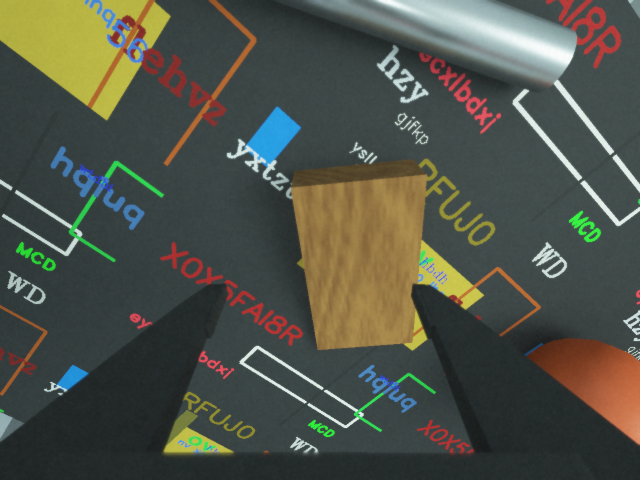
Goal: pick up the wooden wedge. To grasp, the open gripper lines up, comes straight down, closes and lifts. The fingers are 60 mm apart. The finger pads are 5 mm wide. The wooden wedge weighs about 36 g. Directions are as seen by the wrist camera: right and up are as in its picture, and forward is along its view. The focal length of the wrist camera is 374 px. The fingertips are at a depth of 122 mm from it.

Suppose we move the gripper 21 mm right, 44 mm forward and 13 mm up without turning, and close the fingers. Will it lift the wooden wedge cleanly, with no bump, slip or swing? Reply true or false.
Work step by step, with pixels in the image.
Open fingertips: (298, 246) and (433, 246)
Their height above the table: 4 mm
Way in: clear.
The fingers overlap it by 12 mm from their tips.
Width at the pads: 48 mm
Once gripped, the pads press on it about 5° from head-on.
Weight: about 36 g
Center of mass: (359, 248), 1 mm horizontally from the middle of where it's gripped
The pads can hold that.
Answer: true
